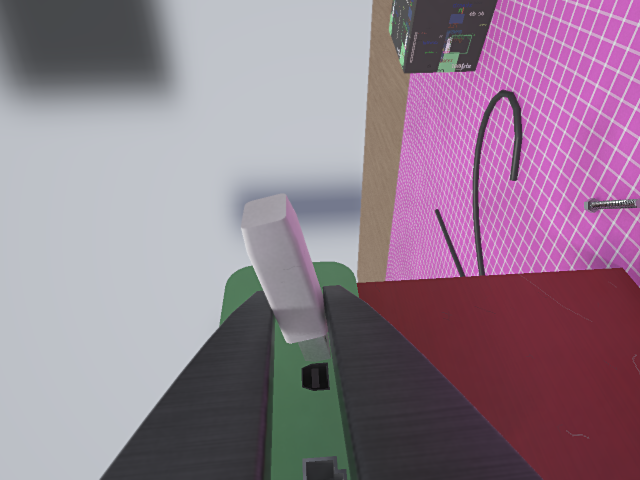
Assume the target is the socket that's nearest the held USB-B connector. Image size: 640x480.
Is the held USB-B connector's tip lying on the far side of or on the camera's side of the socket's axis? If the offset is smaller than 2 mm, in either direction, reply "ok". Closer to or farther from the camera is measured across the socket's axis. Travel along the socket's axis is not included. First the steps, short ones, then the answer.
Tip at [317, 350], socket at [315, 376]
Gap along the axis ≈ 14.6 mm
Pushed straight in, it lands at [318, 376]
Its miss has a component of 0.2 px away from the camera
Scale that way ≈ 3.01 px/mm
Offset = 0.2 / 3.01 = 0.1 mm
Answer: ok
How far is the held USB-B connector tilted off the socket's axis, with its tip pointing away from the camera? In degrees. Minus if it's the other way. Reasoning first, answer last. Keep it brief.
Tip at [317, 350]
30 mm back along its center line: [287, 271]
If it were straight, that would be at [315, 280]
The difference has a component of 13.8 px away from the camera
At about 3.13 px/mm, that's 13.8 / 3.13 = 4.4 mm
Its rear end leans asin(4.4 / 30) = 8° that way, so its tip points towards the camera
Answer: -8
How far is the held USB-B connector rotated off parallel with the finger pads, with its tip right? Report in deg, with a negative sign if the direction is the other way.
13
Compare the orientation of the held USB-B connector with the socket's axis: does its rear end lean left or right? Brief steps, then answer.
Tip at [317, 350]
30 mm back along its center line: [287, 271]
If it were straight, that would be at [315, 280]
The difference has a component of 27.6 px left
At about 4.21 px/mm, that's 27.6 / 4.21 = 6.6 mm
Its rear end leans asin(6.6 / 30) = 13° that way, so its tip points right
Answer: left
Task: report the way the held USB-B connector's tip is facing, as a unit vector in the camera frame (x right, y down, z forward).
[0.23, 0.80, 0.55]
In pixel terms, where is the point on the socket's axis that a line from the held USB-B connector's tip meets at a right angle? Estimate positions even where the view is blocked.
[314, 350]
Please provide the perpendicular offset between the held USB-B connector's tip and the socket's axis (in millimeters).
1.0
